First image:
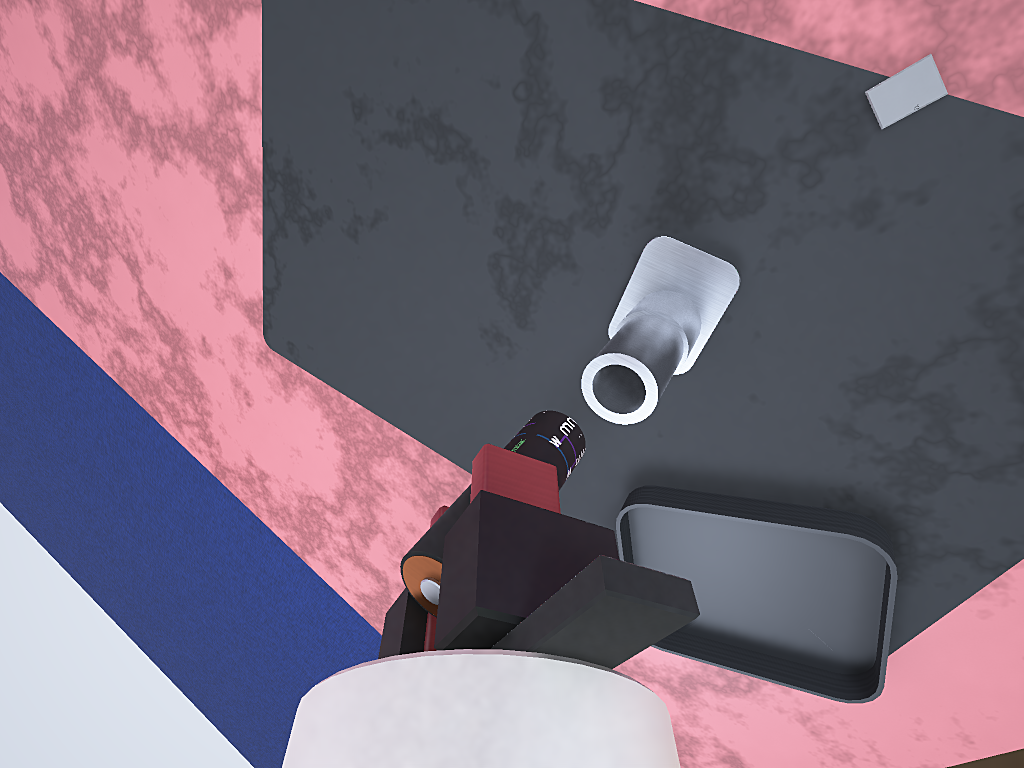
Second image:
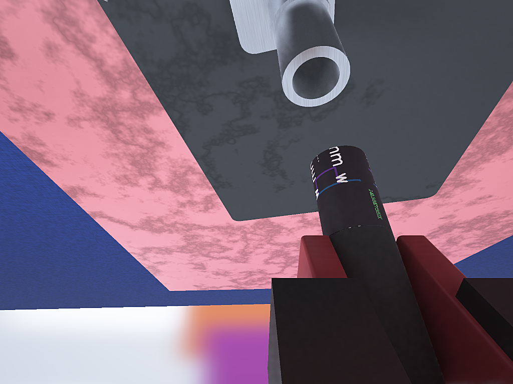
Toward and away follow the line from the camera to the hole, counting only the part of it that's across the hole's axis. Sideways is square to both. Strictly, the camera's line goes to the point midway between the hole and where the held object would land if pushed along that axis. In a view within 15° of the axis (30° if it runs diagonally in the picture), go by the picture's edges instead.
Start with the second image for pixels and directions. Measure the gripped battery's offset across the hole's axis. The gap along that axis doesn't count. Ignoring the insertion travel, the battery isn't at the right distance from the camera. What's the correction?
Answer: Bring it closer to the camera.
